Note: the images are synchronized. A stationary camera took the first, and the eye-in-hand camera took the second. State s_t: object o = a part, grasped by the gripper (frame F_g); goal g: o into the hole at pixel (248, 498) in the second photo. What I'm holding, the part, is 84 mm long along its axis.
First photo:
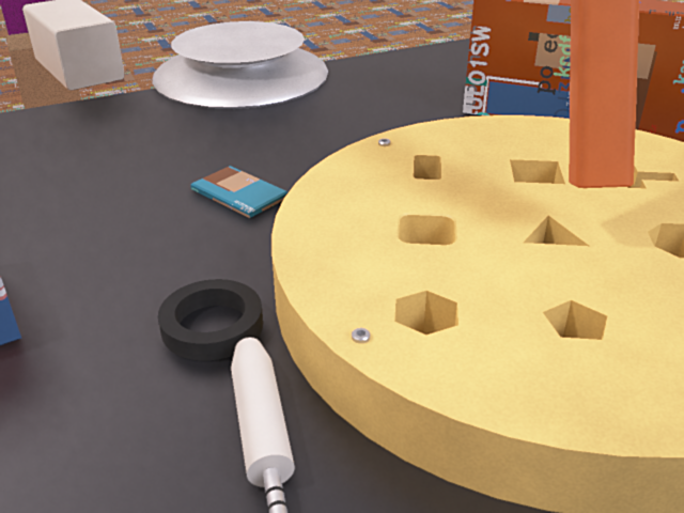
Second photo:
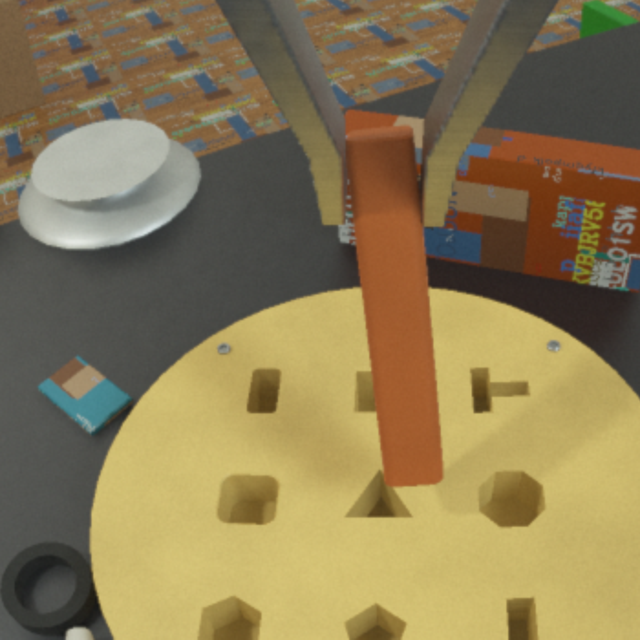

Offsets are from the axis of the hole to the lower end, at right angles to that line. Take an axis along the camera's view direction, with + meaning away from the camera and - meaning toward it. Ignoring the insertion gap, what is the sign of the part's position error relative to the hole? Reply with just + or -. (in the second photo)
-
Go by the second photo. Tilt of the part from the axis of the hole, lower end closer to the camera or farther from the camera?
Closer
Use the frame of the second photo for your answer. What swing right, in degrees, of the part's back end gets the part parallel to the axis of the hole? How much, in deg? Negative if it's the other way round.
1
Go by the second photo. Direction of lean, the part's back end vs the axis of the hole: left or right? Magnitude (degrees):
1° left
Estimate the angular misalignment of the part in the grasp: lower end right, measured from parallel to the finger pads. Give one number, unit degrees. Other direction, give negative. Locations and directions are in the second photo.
7
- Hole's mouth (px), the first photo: [427, 228]
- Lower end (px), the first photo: [600, 185]
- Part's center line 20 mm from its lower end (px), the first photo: [601, 107]
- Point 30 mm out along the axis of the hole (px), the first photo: [434, 130]
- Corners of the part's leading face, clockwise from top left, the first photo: [569, 183], [619, 181], [633, 186], [579, 188]
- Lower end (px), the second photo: [414, 470]
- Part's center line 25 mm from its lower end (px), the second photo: [405, 383]
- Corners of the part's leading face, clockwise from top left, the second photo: [388, 458], [440, 454], [441, 484], [386, 487]
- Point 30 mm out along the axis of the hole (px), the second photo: [229, 433]
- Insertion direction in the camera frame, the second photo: [0.05, 0.79, 0.60]
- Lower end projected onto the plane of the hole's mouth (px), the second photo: [413, 504]
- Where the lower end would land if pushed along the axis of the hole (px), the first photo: [588, 238]
